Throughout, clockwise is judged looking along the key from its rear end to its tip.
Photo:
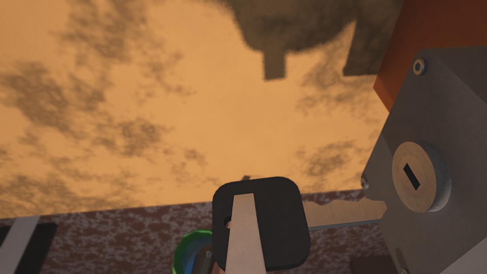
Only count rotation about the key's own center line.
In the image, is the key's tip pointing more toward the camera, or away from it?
Away
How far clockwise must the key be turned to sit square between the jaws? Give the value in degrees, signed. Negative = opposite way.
0
